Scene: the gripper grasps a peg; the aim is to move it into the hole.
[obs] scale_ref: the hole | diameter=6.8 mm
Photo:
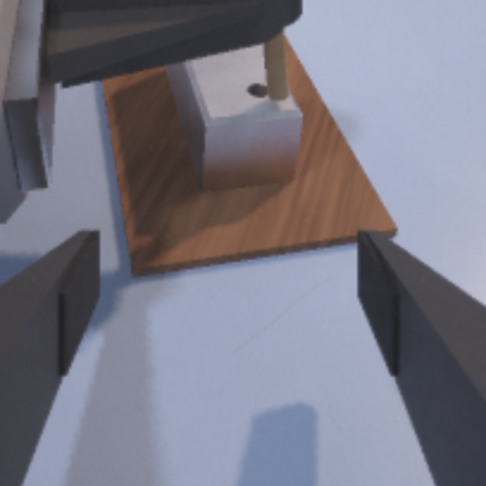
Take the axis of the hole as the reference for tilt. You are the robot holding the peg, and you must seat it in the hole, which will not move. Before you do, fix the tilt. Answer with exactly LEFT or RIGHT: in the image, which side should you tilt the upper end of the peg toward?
RIGHT

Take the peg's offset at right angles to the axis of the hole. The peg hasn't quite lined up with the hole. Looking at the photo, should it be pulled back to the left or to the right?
It should be pulled back to the left.

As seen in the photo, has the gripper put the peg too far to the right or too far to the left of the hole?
It has put it too far to the right.

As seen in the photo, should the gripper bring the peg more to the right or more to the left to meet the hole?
It should bring it more to the left.

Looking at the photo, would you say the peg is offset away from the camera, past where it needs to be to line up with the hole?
No

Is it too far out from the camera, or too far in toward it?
Too far in toward the camera, 4.8 mm.

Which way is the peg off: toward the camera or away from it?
Toward the camera, 4.8 mm.
